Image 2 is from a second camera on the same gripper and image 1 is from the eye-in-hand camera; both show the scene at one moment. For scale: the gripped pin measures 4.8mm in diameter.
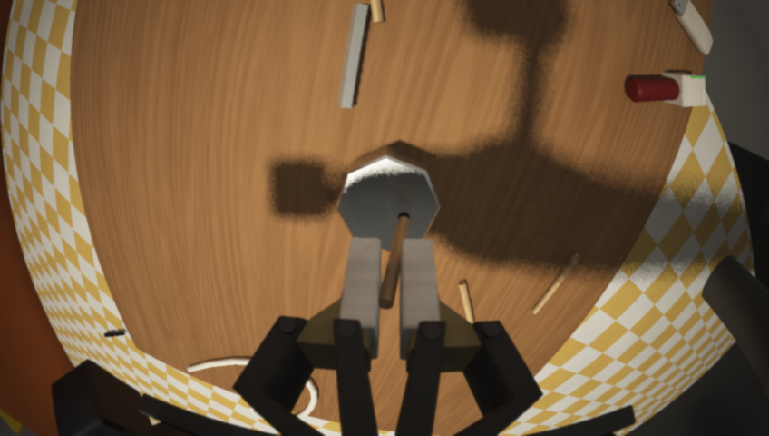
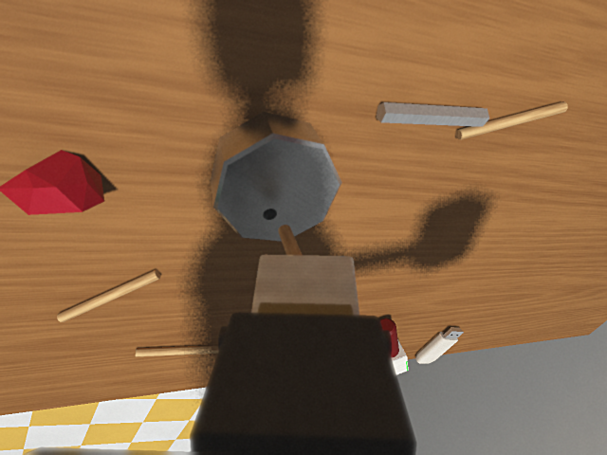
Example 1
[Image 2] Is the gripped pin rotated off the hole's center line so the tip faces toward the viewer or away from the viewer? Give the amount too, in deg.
away, 6°

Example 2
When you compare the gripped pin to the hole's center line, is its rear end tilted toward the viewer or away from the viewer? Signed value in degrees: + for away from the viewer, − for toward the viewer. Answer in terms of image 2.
-6

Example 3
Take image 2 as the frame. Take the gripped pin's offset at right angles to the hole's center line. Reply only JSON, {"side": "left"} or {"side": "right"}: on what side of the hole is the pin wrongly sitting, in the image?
{"side": "right"}
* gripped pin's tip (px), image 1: (403, 221)
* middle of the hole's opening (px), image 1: (403, 217)
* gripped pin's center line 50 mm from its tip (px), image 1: (386, 300)
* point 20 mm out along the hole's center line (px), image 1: (403, 239)
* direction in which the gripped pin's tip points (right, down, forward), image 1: [0.16, -0.45, 0.88]
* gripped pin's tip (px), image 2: (284, 229)
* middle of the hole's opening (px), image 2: (269, 214)
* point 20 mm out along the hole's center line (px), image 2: (280, 249)
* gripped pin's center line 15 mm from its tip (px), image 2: (294, 255)
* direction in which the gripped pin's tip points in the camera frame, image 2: [-0.25, -0.57, 0.79]
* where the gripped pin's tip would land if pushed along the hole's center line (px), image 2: (278, 212)
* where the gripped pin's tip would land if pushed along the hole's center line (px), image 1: (403, 210)

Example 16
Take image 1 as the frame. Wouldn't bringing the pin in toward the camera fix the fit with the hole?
No

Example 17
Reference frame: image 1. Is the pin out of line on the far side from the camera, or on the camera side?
On the camera side, 3.4 mm.

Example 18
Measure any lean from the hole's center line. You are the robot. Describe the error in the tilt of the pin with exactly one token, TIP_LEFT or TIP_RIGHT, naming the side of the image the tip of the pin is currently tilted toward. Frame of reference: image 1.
TIP_RIGHT
